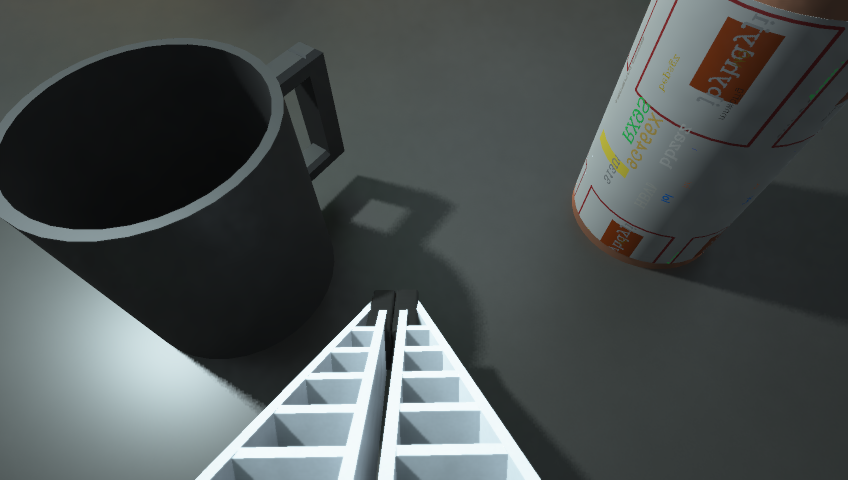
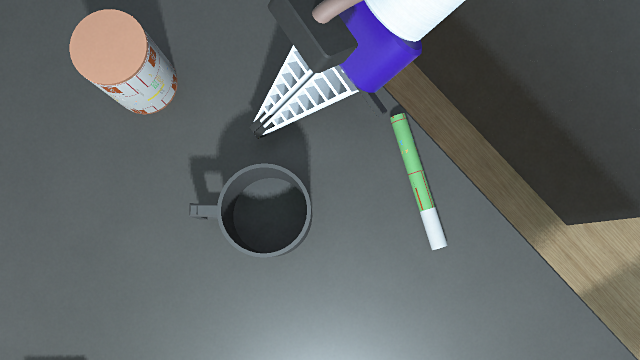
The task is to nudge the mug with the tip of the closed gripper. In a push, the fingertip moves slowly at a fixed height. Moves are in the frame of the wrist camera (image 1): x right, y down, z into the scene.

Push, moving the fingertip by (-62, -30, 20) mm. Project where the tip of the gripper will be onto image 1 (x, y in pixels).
(241, 222)

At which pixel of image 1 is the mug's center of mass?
(221, 212)

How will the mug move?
It slides along with almost no turn.

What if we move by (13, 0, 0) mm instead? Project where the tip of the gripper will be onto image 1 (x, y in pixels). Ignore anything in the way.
(434, 307)

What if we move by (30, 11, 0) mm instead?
(481, 338)
